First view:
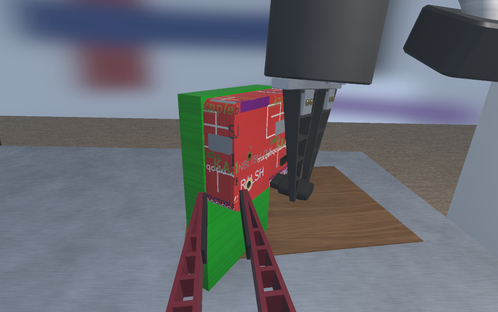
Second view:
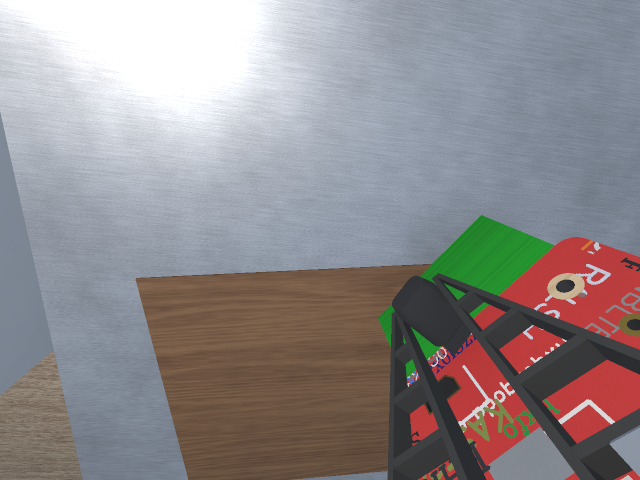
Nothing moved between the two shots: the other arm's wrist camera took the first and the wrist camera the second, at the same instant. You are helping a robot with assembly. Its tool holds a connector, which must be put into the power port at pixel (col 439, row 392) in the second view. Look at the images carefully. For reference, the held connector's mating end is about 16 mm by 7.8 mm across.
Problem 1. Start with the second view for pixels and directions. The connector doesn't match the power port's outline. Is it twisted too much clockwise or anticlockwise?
anticlockwise
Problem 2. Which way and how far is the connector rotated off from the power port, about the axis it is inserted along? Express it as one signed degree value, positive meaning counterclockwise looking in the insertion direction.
+14°
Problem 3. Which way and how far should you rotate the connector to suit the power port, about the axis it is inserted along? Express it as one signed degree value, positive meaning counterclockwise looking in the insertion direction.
-14°
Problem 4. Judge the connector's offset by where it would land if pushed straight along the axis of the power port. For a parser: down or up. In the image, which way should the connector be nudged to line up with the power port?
down
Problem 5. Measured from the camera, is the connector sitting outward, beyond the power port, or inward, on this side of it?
Outward
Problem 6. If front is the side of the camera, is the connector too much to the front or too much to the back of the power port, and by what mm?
Too much to the back, 6 mm.
